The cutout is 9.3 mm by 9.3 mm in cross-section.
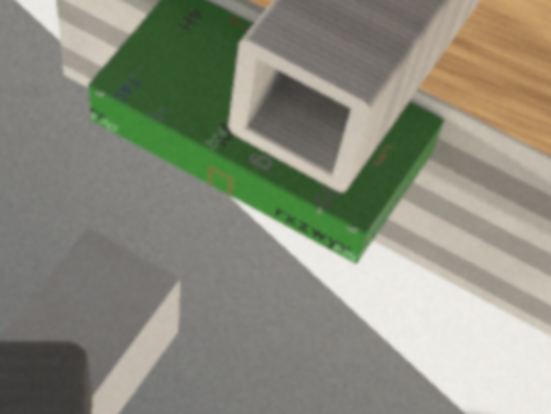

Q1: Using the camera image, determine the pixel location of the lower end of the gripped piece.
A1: [134, 281]
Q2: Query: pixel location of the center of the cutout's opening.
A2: [294, 119]
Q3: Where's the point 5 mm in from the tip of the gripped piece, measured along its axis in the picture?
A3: [100, 325]
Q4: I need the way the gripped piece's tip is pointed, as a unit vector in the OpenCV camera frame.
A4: [0.55, -0.77, 0.32]
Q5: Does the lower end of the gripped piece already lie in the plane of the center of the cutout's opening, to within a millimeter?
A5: No
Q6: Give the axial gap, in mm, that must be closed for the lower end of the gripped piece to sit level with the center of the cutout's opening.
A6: 21.0 mm
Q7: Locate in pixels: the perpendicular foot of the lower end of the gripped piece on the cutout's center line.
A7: [164, 293]
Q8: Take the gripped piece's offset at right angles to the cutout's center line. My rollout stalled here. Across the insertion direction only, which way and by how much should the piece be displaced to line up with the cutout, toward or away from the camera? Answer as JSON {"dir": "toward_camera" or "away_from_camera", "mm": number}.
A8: {"dir": "toward_camera", "mm": 1.6}
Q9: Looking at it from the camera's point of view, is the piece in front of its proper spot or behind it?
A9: behind
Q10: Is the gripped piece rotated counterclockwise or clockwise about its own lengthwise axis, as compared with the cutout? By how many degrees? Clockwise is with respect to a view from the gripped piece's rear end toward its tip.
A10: Counterclockwise, 1 deg
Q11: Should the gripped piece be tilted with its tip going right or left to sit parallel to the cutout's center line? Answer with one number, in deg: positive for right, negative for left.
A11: 0
